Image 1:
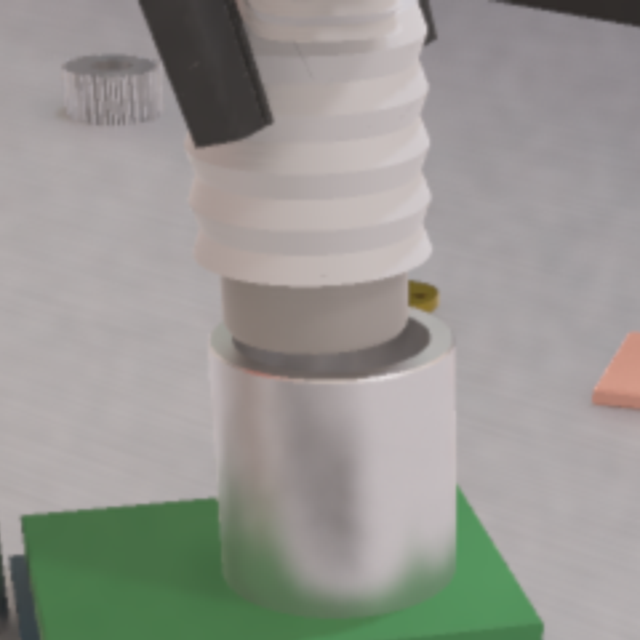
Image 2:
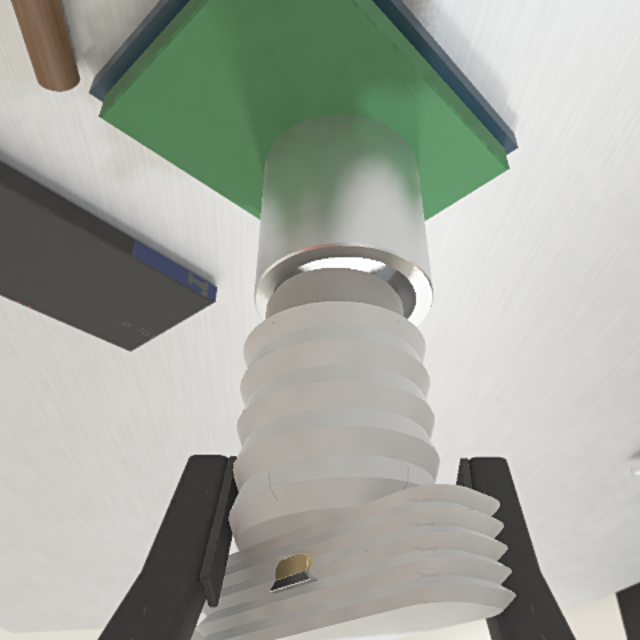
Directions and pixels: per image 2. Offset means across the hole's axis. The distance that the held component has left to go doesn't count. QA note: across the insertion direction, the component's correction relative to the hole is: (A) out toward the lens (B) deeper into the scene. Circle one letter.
B
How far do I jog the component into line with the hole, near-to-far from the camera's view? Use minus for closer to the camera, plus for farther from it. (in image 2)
+1.4 mm
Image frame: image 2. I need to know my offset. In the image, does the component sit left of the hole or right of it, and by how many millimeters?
Left of it, 2.2 mm
